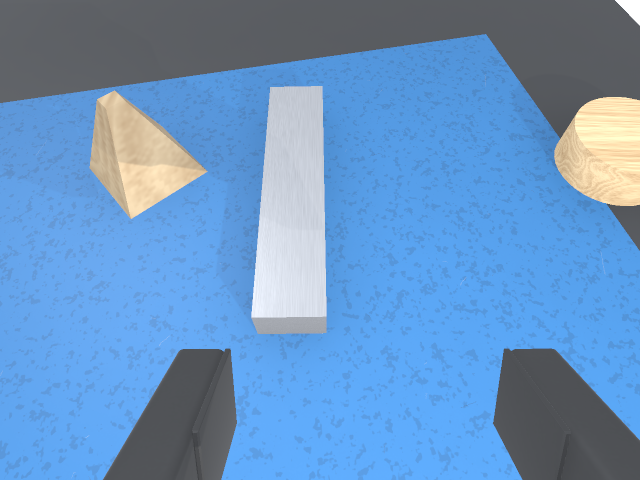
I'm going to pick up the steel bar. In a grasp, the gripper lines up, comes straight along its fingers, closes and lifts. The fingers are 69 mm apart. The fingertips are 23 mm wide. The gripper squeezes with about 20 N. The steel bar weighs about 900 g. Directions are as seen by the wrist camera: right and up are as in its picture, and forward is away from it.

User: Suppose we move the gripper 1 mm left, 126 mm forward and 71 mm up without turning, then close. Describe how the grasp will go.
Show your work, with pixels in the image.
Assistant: Open fingertips: (277, 182) and (400, 181)
Their height above the table: 17 mm
Way in: a finger hits the steel bar at (273, 211).
Answer: A finger hits the steel bar on the way in.

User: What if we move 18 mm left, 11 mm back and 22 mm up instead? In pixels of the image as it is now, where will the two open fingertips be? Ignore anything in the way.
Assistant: (147, 309) and (438, 308)

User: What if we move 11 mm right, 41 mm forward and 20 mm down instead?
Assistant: (289, 403) and (481, 403)
